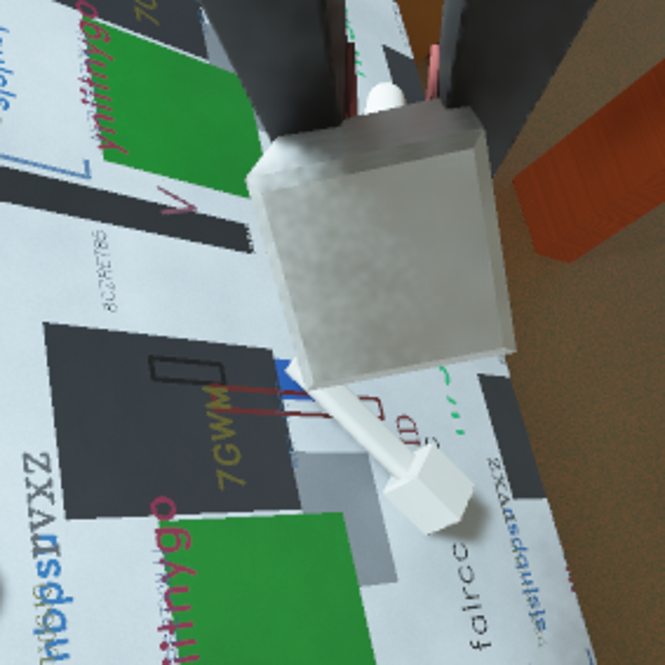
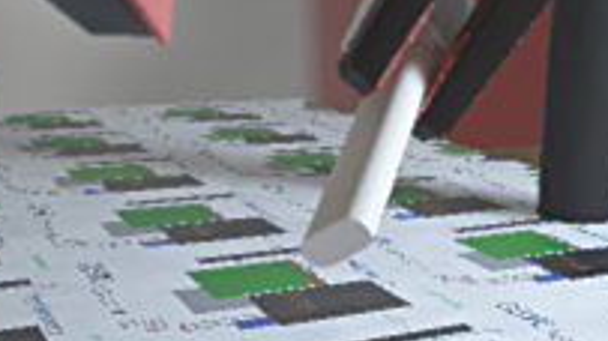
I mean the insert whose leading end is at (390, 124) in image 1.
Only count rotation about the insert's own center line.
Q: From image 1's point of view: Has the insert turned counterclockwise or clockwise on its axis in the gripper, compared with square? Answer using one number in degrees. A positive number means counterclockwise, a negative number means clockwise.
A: 13
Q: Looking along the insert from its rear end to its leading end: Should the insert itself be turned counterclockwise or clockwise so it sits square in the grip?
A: clockwise
